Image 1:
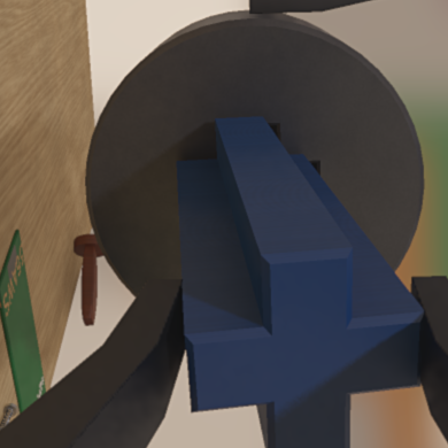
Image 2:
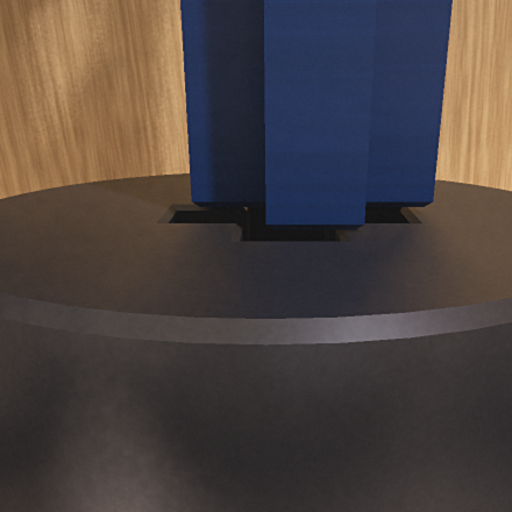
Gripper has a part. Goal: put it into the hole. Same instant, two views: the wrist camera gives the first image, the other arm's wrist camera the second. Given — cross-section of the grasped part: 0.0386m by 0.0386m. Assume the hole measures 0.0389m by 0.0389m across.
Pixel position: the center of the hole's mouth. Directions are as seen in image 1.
(255, 188)

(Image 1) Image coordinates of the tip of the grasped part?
(241, 179)

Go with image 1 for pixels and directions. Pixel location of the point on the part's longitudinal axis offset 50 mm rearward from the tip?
(261, 234)

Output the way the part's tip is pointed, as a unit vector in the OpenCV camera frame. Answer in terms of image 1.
[-0.18, -0.35, 0.92]

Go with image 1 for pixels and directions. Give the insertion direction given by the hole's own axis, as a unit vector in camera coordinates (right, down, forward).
[-0.09, -0.35, 0.93]

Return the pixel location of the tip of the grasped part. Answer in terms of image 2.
(310, 197)

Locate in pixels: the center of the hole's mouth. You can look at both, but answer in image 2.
(288, 213)

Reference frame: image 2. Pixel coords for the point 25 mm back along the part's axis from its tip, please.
(313, 37)

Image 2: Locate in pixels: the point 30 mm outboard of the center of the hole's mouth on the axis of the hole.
(289, 13)

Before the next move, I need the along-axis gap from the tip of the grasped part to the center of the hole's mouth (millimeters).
1.8 mm

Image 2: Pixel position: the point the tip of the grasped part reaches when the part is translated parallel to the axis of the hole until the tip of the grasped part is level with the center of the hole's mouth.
(310, 208)

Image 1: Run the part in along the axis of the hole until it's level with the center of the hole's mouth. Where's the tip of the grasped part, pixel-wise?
(241, 177)

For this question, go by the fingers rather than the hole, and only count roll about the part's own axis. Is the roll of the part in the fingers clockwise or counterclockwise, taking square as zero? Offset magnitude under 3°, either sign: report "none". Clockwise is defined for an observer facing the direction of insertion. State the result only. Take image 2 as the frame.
none

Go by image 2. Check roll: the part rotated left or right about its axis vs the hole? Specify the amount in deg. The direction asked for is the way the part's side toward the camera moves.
0°

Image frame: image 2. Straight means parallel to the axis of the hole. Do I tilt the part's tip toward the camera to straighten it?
Yes.

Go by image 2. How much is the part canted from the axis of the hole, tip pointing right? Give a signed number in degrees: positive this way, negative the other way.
0

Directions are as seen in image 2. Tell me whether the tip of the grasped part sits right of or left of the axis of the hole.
right

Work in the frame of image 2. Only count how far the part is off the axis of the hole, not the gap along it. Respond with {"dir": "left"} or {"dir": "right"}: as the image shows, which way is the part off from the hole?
{"dir": "right"}

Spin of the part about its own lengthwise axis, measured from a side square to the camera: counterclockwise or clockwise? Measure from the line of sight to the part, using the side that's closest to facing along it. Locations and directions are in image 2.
counterclockwise

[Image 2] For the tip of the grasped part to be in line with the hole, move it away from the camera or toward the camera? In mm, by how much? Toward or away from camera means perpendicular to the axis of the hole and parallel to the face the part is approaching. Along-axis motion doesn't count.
toward, 4.4 mm

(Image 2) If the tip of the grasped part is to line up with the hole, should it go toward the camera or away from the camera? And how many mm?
toward, 4.4 mm
